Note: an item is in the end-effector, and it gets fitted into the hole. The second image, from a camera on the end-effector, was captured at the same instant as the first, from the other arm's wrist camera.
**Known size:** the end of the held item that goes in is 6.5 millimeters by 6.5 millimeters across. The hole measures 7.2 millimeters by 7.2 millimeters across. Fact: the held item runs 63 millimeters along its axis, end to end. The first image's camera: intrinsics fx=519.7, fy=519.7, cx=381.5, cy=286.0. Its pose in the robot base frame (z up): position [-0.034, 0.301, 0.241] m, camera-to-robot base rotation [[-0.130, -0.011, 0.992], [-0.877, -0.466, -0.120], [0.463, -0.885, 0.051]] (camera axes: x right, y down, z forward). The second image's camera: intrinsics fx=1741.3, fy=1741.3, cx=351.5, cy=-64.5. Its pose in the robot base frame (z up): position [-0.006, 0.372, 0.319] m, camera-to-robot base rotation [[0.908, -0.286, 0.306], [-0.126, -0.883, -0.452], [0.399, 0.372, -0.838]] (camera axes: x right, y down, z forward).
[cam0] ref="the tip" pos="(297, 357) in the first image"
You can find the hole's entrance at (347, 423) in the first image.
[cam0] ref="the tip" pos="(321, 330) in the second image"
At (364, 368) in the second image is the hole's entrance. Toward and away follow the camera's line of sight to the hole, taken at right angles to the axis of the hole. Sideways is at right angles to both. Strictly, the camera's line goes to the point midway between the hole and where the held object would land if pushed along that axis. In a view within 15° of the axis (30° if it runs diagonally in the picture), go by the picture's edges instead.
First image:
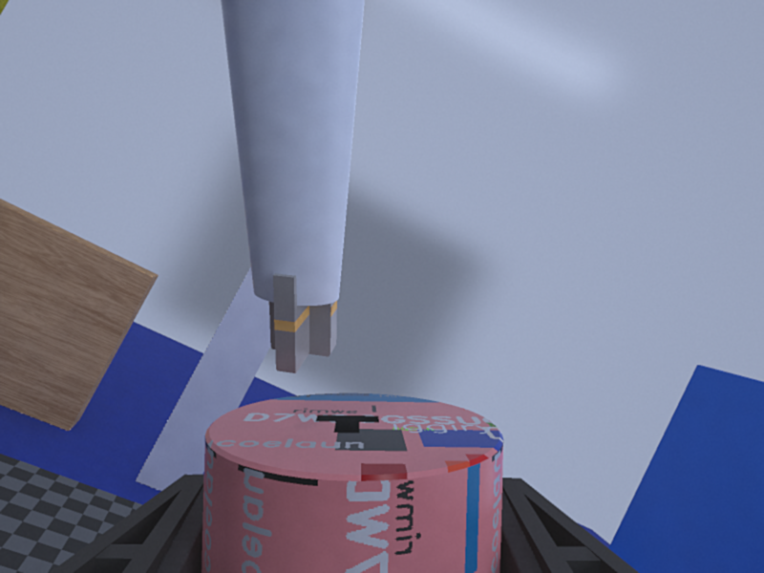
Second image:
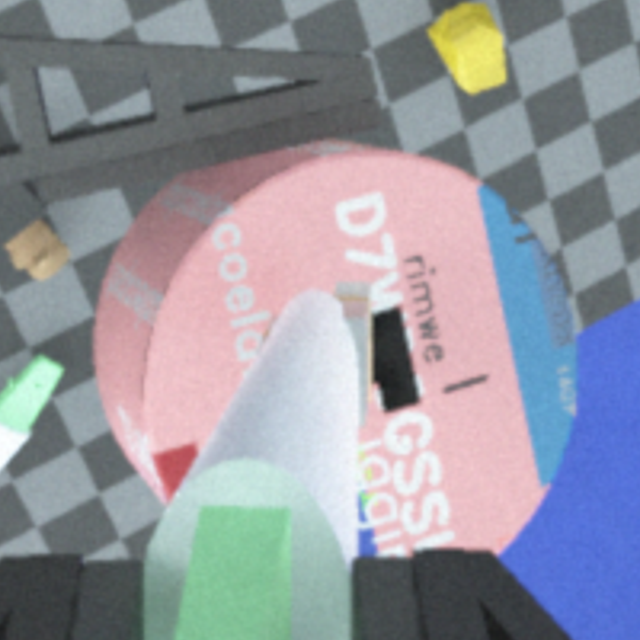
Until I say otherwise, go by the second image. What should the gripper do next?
Tilt the item's tail end 14 degrees up in the image and 15 degrees away from the camera, pivoting on its tip. Roll it 12 degrees counterclockwise, as seen from its tail end. Shift the item 0.8 mm down in the image and 6.8 mm away from the camera. Then slide it straight in.

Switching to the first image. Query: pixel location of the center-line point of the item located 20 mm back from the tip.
(294, 157)

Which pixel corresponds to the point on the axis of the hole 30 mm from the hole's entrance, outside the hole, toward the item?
(354, 154)

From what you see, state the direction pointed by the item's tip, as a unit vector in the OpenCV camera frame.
[-0.05, 0.93, 0.36]

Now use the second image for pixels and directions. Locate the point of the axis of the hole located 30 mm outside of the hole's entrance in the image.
(536, 467)

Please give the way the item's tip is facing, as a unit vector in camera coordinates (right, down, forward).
[0.04, -0.02, 1.00]

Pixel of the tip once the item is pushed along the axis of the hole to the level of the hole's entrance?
(288, 312)

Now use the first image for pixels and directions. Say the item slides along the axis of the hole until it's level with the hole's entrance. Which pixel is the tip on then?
(295, 434)

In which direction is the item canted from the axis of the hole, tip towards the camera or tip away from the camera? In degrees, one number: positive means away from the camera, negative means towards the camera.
+21
